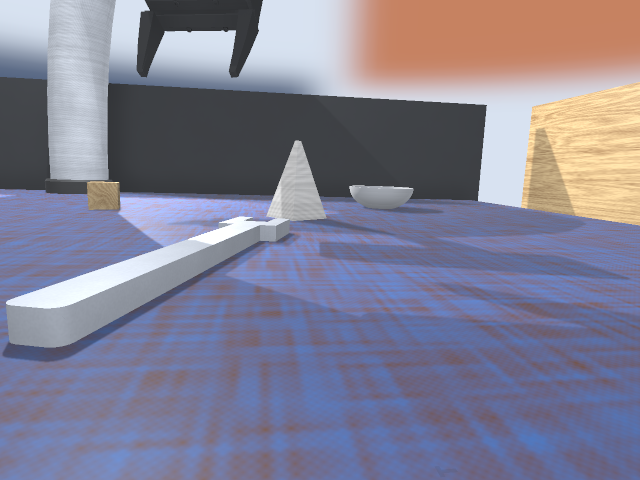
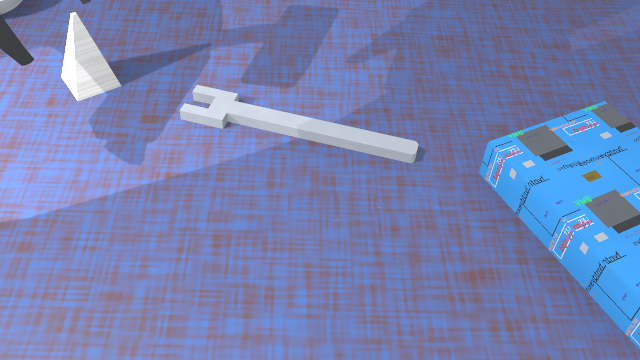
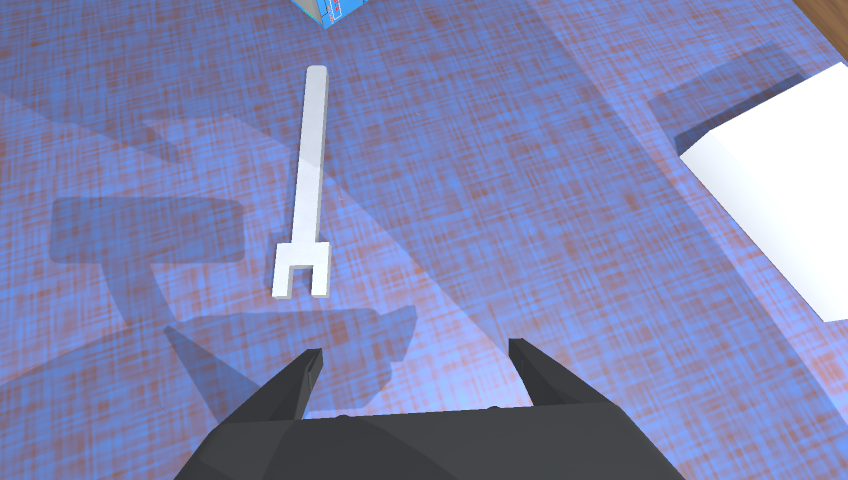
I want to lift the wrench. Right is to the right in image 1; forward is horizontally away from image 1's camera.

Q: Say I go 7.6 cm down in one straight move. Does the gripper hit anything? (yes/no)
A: no
